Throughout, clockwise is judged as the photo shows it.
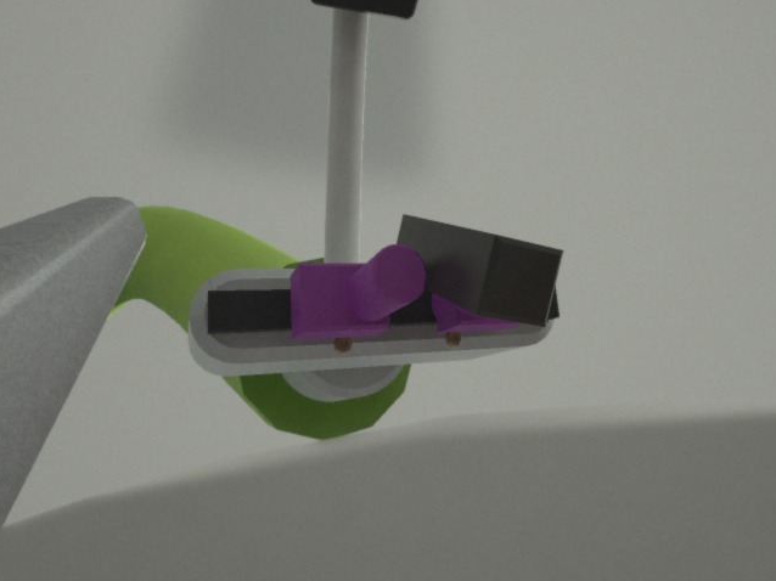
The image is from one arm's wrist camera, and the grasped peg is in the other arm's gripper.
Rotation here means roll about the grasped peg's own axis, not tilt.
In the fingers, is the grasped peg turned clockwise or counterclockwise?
clockwise
